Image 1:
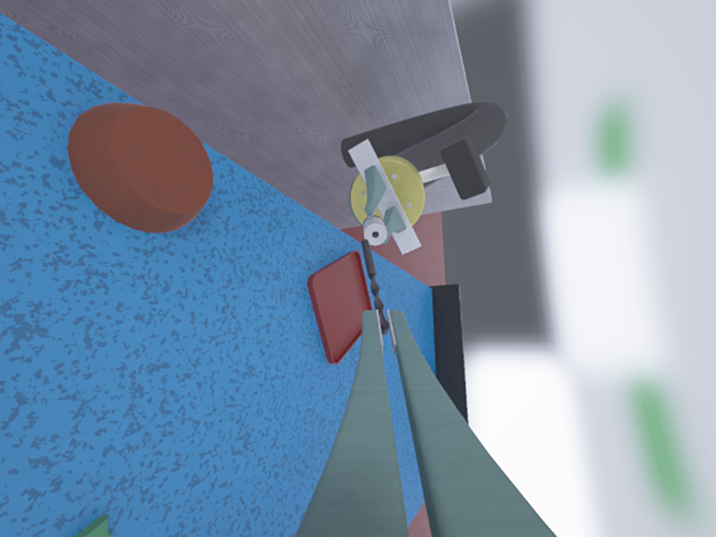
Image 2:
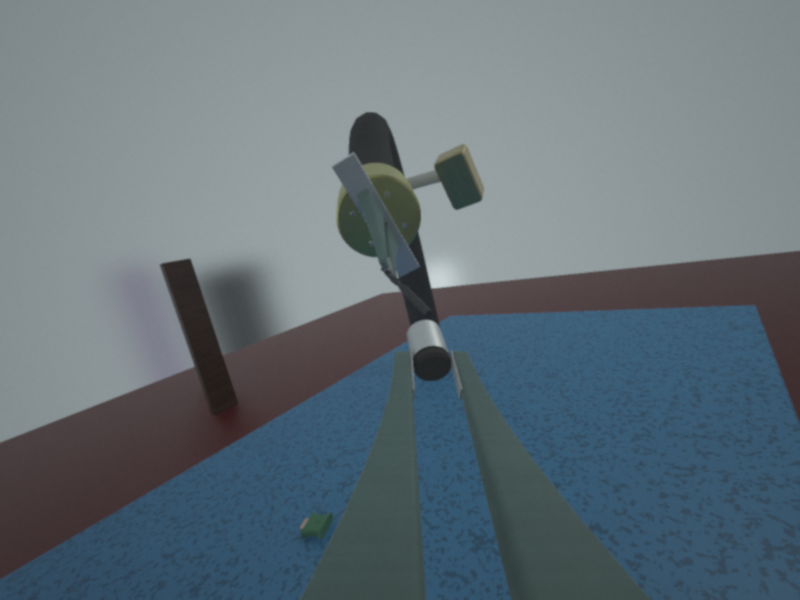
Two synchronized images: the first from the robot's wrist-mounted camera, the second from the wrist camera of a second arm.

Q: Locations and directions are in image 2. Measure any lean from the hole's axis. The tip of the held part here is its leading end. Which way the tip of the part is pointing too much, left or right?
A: It points too much to the right.
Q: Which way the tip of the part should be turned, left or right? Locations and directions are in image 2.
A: It should be turned to the left.
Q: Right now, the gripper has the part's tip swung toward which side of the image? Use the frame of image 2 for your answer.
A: Right
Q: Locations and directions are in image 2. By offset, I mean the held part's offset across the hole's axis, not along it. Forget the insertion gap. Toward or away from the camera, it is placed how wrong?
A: Too far away from the camera
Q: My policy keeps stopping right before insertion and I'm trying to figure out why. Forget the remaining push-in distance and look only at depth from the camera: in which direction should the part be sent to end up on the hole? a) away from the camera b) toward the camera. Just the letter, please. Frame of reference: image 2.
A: b
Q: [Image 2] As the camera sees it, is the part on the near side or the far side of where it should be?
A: the far side
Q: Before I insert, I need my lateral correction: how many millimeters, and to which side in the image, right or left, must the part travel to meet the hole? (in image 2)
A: 5.4 mm, left
